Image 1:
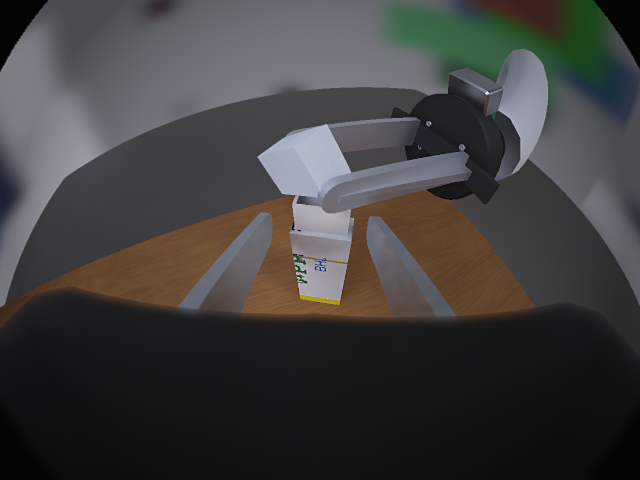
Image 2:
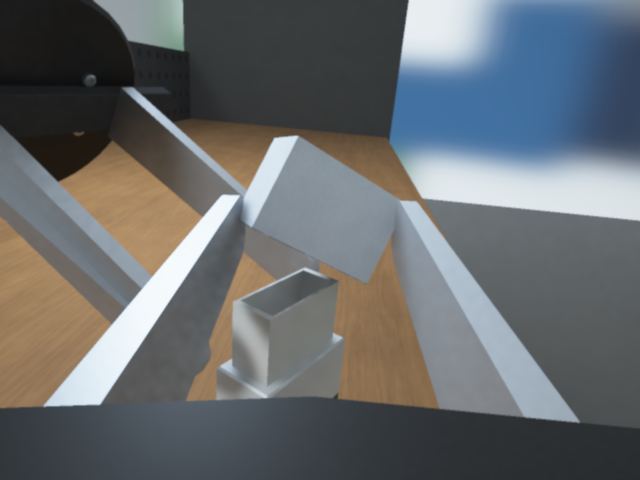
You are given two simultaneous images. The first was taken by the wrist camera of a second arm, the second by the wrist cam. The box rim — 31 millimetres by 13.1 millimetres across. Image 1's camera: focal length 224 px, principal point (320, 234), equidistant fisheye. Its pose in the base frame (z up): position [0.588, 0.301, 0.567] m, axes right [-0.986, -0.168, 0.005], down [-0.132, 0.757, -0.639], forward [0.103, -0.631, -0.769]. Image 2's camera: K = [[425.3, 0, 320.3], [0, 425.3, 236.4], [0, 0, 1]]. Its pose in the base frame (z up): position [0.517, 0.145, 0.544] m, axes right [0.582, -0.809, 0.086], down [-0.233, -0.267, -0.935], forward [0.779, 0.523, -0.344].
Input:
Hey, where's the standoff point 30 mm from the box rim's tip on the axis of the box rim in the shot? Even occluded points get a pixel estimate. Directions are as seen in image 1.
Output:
(323, 150)
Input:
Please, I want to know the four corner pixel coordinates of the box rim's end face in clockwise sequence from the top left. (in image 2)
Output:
(232, 301), (305, 267), (339, 280), (270, 320)
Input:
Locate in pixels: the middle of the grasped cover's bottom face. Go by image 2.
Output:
(299, 250)
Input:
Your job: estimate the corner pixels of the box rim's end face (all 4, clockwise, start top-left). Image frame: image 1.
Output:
(298, 189), (352, 195), (350, 211), (292, 204)
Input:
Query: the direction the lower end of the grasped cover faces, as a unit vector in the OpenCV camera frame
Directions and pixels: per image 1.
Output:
[0.46, 0.70, 0.54]
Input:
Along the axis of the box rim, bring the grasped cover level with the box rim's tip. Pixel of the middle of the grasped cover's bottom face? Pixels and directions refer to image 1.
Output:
(314, 199)
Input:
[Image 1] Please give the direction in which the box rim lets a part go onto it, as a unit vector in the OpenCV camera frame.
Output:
[-0.01, 0.64, 0.77]
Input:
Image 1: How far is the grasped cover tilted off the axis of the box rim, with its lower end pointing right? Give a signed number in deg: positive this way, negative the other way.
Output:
27
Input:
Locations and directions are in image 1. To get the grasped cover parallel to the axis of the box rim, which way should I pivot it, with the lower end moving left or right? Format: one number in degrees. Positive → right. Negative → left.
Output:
-27
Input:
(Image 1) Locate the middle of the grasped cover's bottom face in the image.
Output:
(313, 184)
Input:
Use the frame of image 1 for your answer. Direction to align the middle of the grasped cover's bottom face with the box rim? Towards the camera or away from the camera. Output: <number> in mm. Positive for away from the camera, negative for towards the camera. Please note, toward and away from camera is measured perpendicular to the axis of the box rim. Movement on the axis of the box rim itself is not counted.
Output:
0
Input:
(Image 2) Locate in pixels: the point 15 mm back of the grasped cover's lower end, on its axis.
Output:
(323, 203)
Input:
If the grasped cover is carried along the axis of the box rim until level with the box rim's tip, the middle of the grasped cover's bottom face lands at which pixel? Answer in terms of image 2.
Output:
(297, 283)
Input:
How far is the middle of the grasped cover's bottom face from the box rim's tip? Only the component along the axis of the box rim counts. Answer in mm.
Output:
10 mm
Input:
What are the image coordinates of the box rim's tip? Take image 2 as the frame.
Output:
(289, 290)
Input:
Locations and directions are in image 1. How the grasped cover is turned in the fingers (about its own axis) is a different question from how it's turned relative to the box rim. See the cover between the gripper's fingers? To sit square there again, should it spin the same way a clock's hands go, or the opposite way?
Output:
It should spin the same way as a clock's hands, by 26°.
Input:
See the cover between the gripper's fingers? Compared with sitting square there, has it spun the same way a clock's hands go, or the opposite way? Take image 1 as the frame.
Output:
It has spun the opposite way to a clock's hands, by 26°.
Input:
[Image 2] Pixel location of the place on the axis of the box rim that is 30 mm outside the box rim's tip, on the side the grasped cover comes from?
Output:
(296, 186)
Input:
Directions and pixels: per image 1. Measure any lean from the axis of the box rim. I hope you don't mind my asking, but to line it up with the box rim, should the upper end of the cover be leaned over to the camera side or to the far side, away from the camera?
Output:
Camera side
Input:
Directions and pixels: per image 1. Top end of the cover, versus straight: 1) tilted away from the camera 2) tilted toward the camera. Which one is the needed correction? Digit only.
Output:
2
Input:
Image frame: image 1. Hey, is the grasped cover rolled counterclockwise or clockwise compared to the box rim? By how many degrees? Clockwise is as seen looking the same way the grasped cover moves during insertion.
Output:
34 deg clockwise
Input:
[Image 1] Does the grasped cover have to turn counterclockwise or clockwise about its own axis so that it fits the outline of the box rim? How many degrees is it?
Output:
34 deg counterclockwise
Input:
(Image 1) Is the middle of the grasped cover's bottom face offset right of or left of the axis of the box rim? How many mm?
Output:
5 mm left
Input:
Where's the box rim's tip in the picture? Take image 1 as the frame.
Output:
(323, 199)
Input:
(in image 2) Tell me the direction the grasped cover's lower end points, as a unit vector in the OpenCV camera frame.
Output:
[-0.45, 0.89, -0.02]
